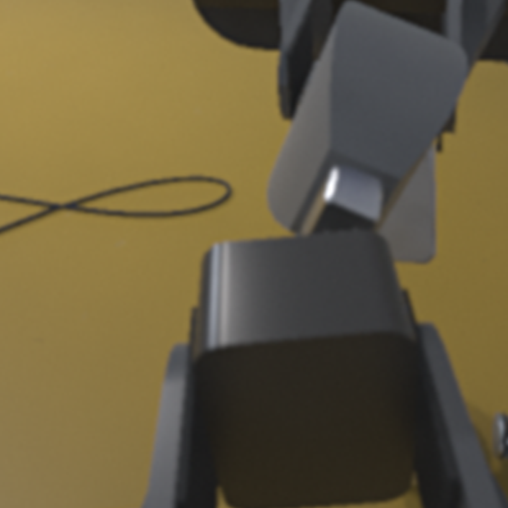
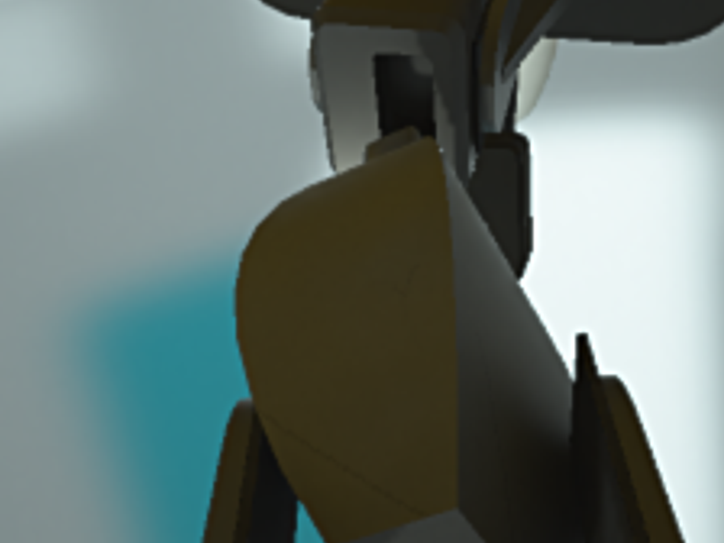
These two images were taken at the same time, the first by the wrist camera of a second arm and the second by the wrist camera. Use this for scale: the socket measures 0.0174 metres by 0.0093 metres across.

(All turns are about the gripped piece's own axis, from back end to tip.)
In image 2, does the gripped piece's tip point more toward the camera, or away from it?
away
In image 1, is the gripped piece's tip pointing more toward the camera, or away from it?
toward
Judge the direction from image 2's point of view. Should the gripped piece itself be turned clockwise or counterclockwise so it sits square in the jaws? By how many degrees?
23° clockwise
